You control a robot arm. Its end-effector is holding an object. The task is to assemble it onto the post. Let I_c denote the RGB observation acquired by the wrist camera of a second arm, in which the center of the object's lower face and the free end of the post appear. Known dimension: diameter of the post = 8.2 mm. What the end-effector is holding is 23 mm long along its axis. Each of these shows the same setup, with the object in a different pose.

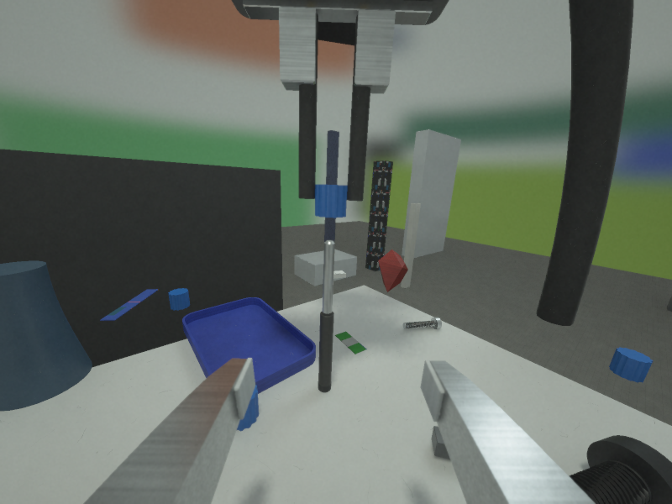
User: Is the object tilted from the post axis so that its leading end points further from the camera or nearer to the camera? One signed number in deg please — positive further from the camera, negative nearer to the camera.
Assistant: 0
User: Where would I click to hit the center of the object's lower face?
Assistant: (330, 215)

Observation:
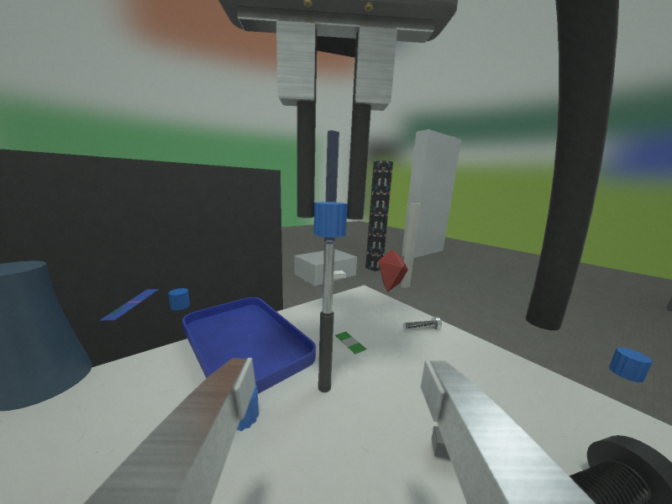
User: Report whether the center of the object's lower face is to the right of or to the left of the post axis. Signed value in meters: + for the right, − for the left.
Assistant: 0.0000
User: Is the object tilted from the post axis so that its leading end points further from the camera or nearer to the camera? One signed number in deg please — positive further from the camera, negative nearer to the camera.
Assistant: 0
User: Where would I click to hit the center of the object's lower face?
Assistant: (329, 234)
